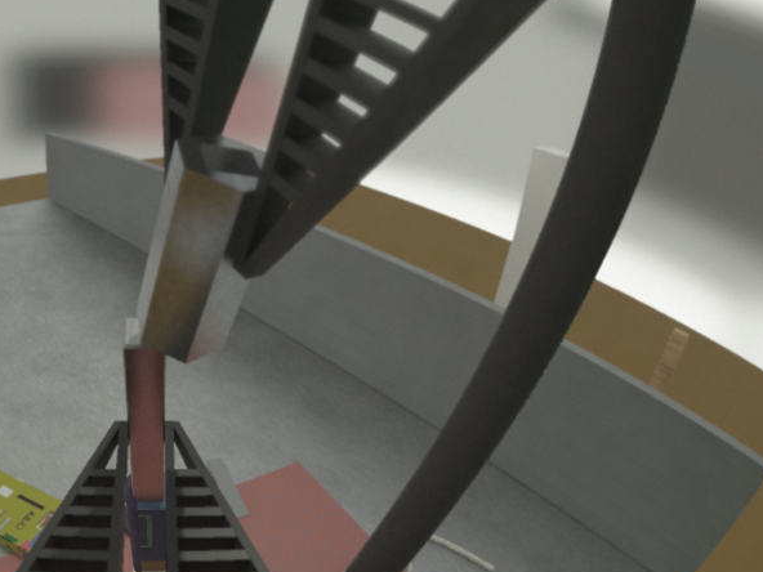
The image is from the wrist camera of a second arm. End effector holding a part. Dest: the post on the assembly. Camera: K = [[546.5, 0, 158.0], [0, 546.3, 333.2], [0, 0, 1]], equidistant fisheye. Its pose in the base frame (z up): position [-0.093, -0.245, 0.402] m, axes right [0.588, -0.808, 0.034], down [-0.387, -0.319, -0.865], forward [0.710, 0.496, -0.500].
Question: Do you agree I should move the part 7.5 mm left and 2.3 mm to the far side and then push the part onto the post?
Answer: Not yet. Swing the part's back end 11 deg left, pivoting on its leading end. Roll it 6 deg clockwise, as seen from its back end. Then make that move, and guide it straight on.

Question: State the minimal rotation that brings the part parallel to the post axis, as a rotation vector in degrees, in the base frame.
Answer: [-9, -5, -3]

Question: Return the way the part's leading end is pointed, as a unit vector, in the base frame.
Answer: [0.12, 0.28, -0.95]

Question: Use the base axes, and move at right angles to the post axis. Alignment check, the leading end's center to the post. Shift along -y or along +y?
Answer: +y

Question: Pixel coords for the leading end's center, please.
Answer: [179, 328]

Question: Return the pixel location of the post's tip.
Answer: [144, 330]

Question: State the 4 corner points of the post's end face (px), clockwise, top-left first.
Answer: [126, 318], [162, 318], [163, 344], [124, 344]

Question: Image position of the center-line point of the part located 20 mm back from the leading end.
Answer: [201, 255]

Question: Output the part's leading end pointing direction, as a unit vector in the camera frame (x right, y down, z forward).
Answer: [-0.19, 0.69, 0.70]

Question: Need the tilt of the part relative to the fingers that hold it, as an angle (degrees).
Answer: 2

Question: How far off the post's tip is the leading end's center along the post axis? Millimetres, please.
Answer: 2.9 mm

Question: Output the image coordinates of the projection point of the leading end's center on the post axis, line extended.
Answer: [144, 321]

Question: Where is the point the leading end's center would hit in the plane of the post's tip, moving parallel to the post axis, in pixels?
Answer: [178, 338]
